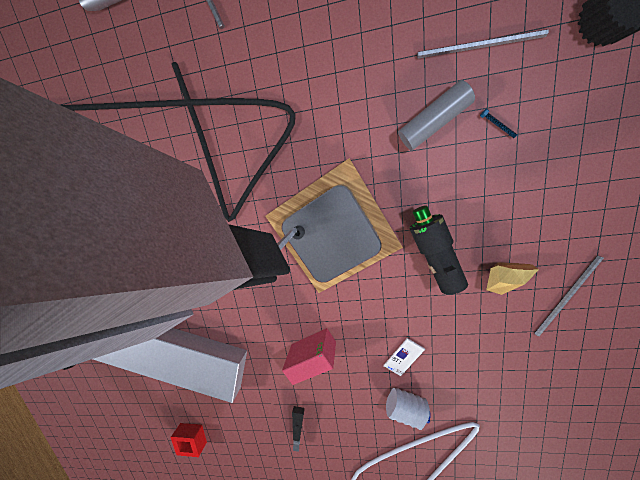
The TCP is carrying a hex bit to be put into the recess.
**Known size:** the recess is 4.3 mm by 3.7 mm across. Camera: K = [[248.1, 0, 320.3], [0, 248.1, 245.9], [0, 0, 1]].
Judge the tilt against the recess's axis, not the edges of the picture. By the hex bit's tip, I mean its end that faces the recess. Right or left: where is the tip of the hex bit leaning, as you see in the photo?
left

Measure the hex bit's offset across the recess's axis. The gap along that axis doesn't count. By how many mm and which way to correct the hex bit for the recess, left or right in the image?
2 mm right

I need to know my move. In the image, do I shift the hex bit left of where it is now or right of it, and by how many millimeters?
Right of it, 2 mm

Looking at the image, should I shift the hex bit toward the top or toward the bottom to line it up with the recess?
Shift it toward the bottom of the image.

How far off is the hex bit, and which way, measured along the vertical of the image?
2 mm toward the top

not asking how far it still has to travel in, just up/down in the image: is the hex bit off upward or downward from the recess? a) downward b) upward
b
